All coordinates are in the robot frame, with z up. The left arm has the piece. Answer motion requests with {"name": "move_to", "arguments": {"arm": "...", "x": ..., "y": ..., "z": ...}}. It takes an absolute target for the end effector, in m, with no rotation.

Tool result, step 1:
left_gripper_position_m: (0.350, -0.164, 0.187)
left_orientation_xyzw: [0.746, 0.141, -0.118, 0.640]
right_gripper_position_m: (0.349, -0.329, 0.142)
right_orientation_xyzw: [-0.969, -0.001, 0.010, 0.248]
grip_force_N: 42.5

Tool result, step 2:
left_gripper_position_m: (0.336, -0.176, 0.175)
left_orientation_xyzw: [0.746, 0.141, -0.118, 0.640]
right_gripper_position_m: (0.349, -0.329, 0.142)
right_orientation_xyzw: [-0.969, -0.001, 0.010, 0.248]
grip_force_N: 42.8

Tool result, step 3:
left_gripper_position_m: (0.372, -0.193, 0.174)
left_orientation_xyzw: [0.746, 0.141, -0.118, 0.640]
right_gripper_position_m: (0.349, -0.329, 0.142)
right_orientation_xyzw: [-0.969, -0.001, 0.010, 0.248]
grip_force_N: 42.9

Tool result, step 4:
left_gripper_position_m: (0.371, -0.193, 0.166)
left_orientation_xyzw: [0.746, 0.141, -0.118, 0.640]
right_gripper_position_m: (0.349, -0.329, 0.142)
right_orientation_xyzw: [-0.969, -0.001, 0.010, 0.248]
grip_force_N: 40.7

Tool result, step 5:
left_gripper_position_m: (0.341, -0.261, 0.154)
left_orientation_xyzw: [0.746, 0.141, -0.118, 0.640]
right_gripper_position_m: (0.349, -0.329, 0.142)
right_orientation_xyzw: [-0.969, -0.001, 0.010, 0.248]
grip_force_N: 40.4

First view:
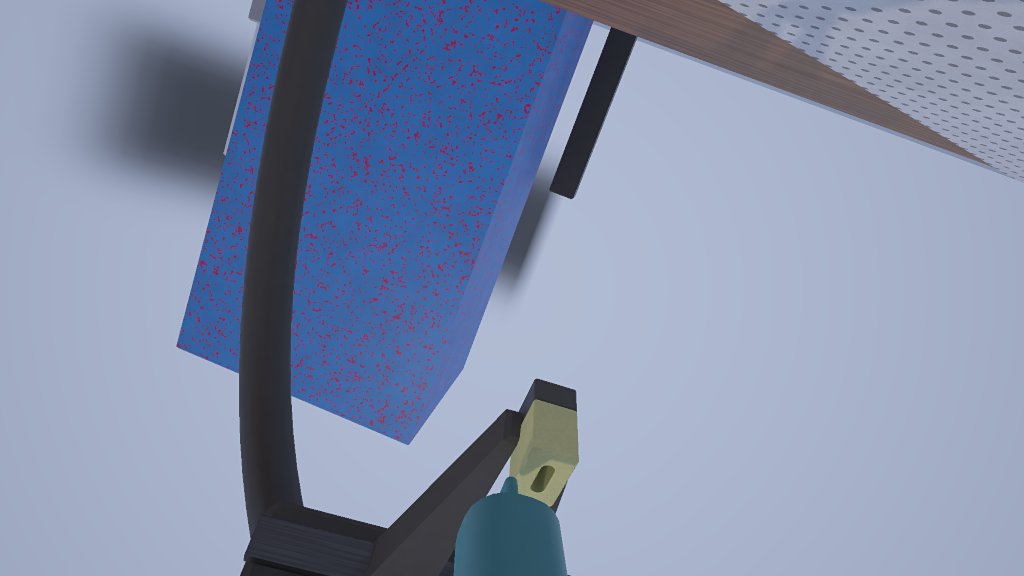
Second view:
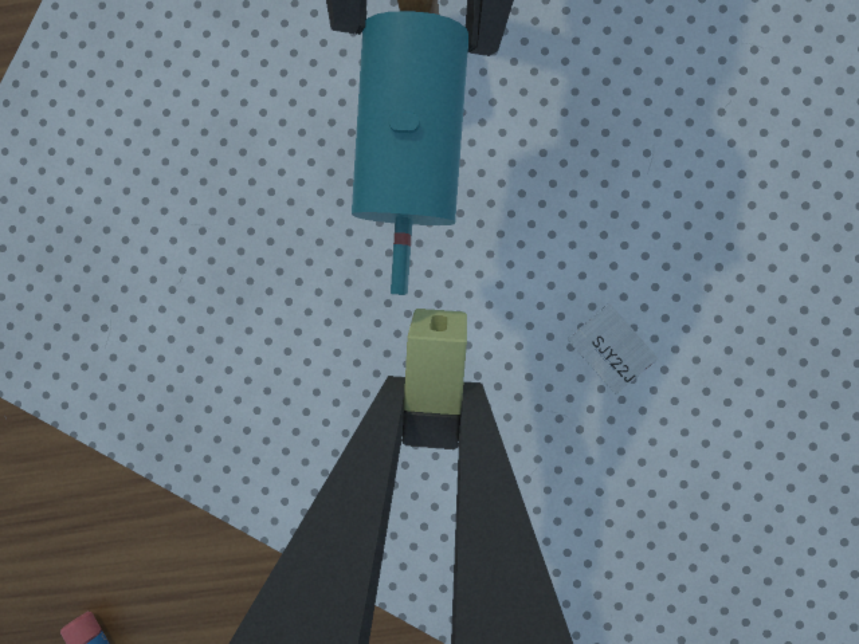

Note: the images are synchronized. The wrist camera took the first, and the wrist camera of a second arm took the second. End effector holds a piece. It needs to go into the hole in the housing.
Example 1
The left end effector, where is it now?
(0.341, -0.261, 0.154)
